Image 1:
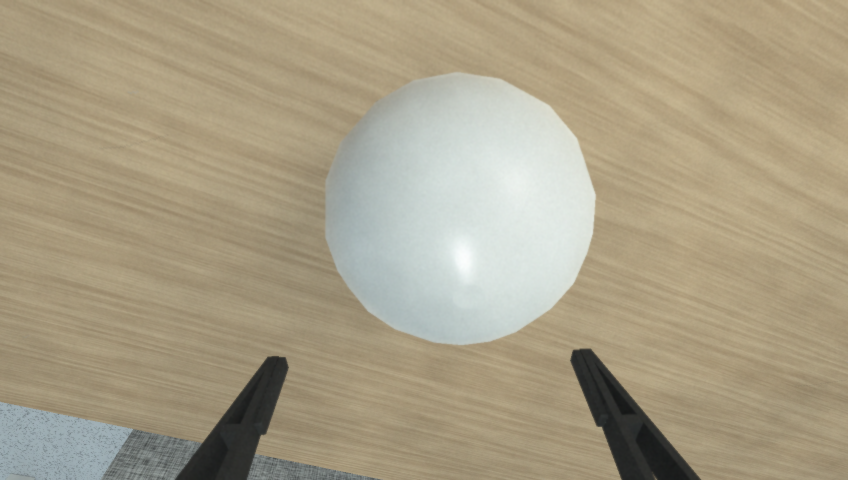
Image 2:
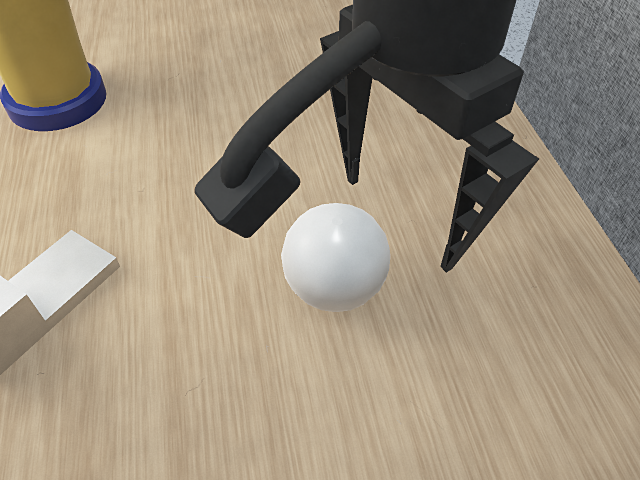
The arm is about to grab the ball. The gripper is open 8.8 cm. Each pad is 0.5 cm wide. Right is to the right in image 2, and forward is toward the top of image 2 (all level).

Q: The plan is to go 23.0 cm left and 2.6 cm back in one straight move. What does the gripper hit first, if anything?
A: The ball
